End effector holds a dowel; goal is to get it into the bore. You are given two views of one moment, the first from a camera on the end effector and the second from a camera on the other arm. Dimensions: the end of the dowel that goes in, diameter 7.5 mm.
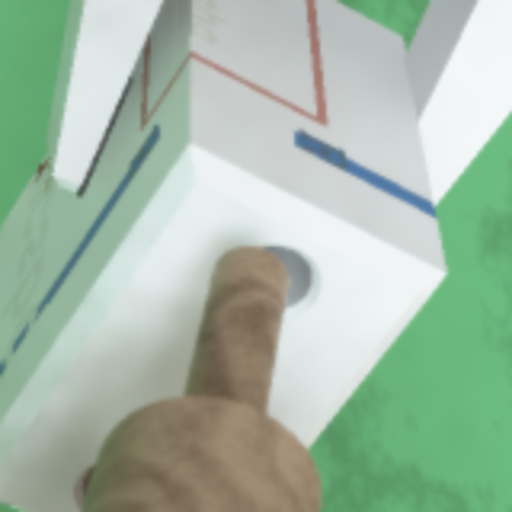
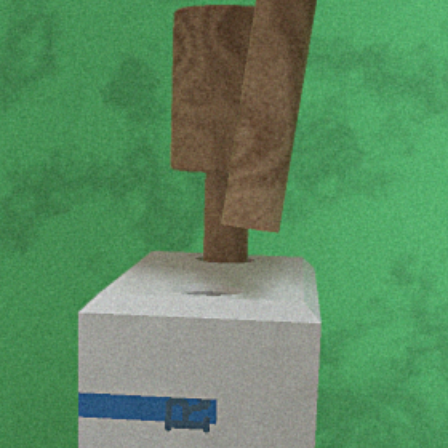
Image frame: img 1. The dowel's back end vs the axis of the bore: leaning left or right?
left
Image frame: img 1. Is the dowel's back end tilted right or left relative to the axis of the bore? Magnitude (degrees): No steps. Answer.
left, 7.6 deg
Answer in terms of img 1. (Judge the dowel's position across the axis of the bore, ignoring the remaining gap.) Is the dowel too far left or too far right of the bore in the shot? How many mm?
Left, 2.3 mm
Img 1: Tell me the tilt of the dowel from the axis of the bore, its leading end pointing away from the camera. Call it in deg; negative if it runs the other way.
0.9
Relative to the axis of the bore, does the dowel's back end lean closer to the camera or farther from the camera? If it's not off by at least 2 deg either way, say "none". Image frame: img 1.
none
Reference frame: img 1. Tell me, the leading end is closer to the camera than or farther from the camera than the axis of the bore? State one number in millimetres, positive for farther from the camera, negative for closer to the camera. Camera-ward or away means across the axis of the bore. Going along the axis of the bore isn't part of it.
-6.8
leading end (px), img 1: (250, 278)
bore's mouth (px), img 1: (273, 283)
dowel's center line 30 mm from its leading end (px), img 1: (209, 477)
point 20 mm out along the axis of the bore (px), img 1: (279, 404)
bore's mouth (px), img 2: (207, 289)
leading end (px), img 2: (250, 227)
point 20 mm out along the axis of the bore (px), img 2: (211, 138)
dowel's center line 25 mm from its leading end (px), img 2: (282, 27)
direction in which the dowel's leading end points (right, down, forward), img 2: [-0.15, 0.98, 0.14]
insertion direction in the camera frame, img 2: [-0.03, 0.98, 0.19]
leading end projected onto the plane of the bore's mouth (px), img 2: (247, 296)
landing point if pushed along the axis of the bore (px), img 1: (248, 228)
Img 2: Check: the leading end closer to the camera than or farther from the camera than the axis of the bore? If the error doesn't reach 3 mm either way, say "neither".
closer
